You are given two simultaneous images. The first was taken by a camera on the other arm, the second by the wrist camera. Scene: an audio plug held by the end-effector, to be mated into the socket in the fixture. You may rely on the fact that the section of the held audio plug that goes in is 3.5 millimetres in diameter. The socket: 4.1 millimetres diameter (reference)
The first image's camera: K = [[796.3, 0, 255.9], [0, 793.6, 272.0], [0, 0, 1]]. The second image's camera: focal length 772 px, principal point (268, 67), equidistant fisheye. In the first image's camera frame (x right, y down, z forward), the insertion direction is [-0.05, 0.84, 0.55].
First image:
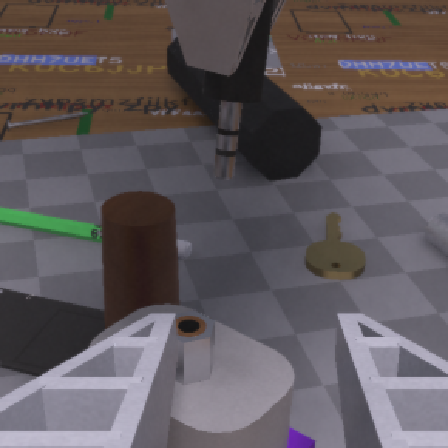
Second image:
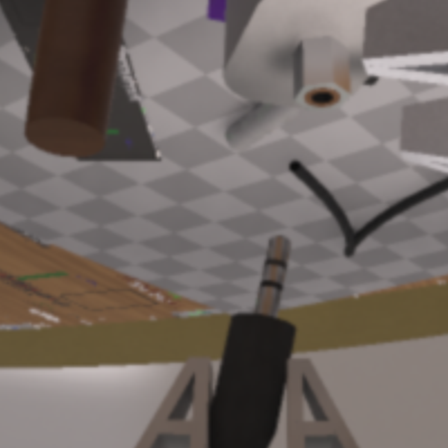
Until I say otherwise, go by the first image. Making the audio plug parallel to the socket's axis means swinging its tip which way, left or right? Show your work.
Tip at (223, 177)
10 mm back along its center line: (229, 120)
If it were straight, that would be at (224, 123)
The difference has a component of 5.2 px right
At about 6.07 px/mm, that's 5.2 / 6.07 = 0.9 mm
Its tail end leans asin(0.9 / 10) = 5° that way, so its tip points left
Answer: Right
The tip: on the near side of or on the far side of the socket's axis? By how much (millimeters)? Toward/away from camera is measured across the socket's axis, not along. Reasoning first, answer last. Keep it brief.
The first image: tip at (223, 177), socket at (188, 326)
The second image: tip at (281, 238), socket at (322, 97)
Let g be the gap along the axis, d the offset away from the first image's camera, and s the offset to the right in the first image
s ≈ 5.6 mm
In the first image it looks 25.3 mm out along the axis: 0.8 g + 0.6 d - 0.01 s = 25.3
In the second image it looks -7.2 mm across the axis (right is positive): -0.96 d - 0.28 s = -7.2
Solving: g = 27.3 mm, d = 5.9 mm
Answer: Far side, 5.9 mm
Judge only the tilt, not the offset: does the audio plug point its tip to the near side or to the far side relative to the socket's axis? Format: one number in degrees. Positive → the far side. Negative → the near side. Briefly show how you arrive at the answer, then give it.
If it were straight, the audio plug would be seen about 64° from end-on
It's seen about 74° from end-on
Its tail end leans 74 - 64 = 10° to the far side, so its tip points to the near side
Answer: -10
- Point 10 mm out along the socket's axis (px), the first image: (189, 280)
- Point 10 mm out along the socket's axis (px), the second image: (324, 148)
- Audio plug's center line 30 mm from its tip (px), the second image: (241, 427)
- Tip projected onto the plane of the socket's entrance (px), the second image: (280, 87)
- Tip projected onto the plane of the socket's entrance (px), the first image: (219, 307)
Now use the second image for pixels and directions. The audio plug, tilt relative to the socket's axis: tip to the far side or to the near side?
Far side
